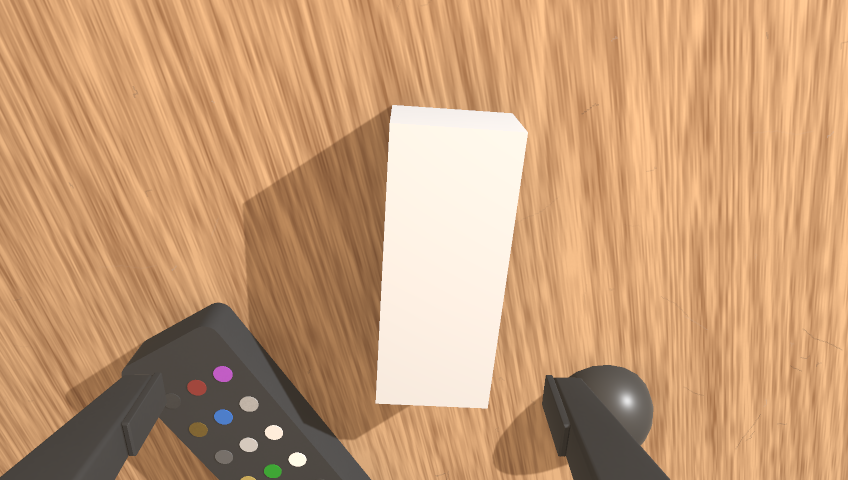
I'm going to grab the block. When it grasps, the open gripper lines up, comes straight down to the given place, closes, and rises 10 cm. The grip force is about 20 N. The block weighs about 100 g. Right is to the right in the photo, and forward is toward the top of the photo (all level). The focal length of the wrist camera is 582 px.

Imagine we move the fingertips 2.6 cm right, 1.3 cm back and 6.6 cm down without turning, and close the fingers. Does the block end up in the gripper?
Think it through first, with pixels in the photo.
Open fingertips: (333, 289) and (577, 291)
Their height above the table: 3.1 cm
Way in: clear.
Between the pads: nothing. They close 0.3 cm short of it.
Answer: No

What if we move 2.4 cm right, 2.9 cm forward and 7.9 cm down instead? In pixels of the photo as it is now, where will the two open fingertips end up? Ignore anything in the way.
(323, 150) and (573, 155)

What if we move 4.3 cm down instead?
(224, 288) and (510, 291)

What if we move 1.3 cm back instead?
(175, 437) and (538, 438)
